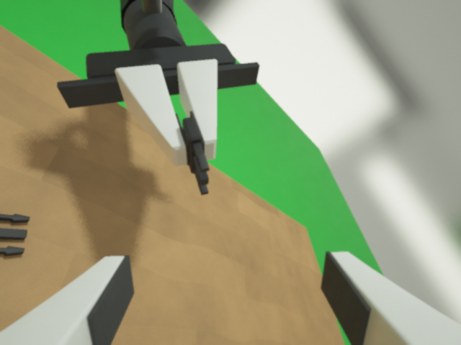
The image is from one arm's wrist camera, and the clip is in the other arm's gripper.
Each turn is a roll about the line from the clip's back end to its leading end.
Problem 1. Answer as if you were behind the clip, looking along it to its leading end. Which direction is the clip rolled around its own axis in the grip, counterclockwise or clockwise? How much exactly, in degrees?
0°
